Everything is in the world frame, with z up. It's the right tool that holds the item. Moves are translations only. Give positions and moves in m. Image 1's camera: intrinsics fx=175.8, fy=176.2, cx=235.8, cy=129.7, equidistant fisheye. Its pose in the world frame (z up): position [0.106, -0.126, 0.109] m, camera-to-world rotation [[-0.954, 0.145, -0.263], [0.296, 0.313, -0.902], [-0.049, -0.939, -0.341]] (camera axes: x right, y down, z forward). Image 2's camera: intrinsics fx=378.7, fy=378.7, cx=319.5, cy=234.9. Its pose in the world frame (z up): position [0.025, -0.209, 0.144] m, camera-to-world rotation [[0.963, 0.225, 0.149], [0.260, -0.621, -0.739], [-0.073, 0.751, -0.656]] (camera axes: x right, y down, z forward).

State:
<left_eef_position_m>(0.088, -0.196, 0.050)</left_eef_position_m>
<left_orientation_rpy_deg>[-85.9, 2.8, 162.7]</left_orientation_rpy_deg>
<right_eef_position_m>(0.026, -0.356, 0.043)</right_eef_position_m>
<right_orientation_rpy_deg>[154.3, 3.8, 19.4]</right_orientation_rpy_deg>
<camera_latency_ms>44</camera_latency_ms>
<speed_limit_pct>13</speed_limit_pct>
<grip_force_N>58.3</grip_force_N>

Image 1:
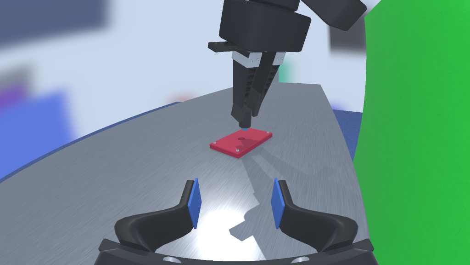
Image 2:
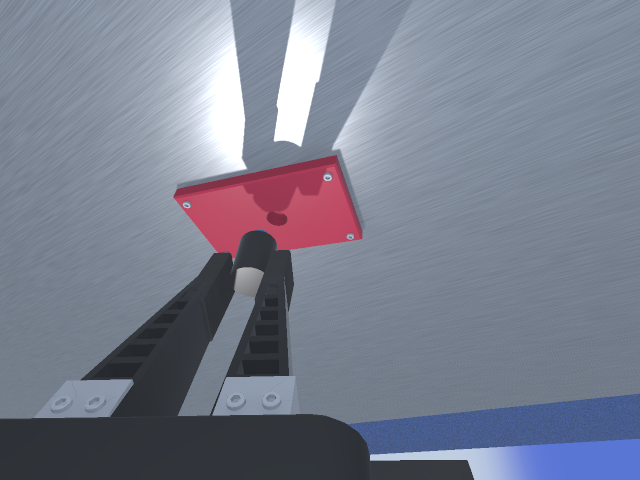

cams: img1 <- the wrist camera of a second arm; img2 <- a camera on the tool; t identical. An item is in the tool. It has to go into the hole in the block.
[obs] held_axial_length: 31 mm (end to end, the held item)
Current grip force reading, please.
58.3 N

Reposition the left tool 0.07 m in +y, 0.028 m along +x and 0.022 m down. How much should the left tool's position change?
(0.028, 0.070, -0.022)
